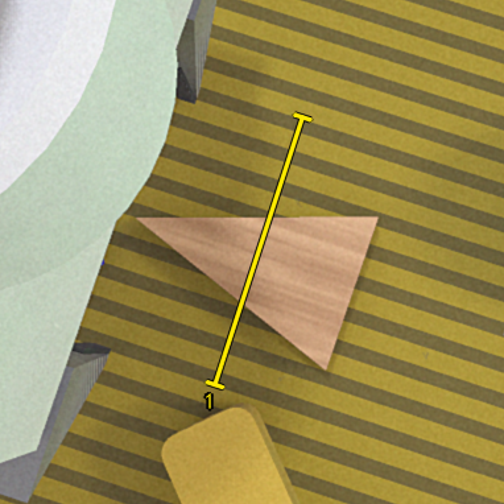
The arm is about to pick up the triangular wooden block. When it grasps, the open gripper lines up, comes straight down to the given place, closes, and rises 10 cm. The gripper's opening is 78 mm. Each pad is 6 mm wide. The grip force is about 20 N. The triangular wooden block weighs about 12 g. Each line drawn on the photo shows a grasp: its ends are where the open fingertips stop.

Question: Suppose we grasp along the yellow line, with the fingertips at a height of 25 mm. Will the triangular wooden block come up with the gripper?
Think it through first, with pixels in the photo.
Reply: Open fingertips: [215, 384] and [302, 117]
Way in: clear.
Between the pads: nothing. They close 13 mm short of it.
Answer: No.
